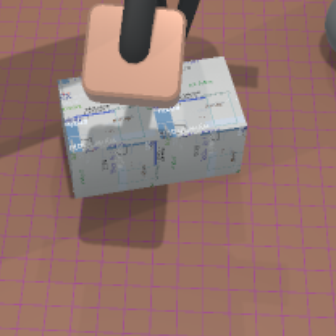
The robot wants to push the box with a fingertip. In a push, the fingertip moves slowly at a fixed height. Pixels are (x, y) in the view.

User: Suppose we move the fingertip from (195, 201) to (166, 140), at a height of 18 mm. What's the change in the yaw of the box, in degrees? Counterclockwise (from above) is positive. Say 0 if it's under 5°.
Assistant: 9
